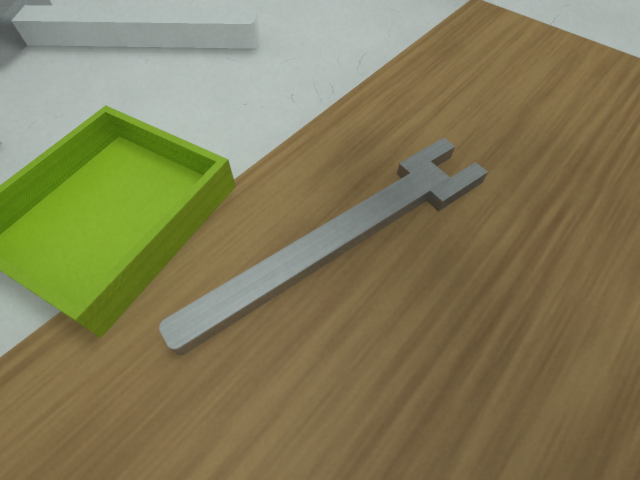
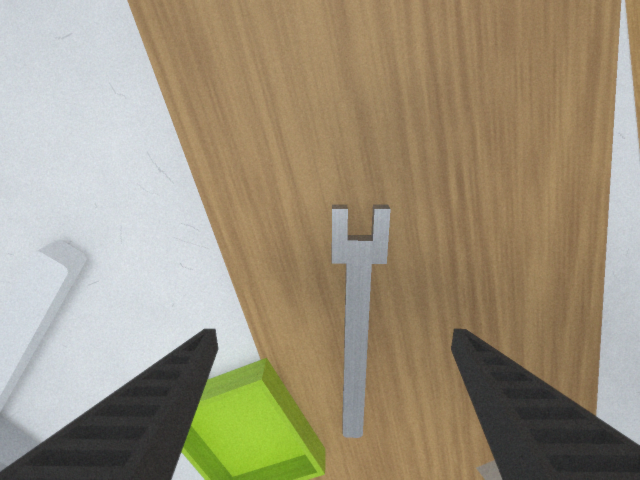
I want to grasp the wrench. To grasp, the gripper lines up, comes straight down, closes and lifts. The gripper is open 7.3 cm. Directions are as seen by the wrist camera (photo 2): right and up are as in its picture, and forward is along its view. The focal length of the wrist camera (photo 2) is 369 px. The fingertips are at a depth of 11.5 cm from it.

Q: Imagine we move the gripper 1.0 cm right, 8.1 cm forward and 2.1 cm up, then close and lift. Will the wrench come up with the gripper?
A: No.

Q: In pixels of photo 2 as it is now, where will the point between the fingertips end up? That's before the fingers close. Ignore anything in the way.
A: (347, 257)

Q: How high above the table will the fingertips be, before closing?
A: 1.6 cm
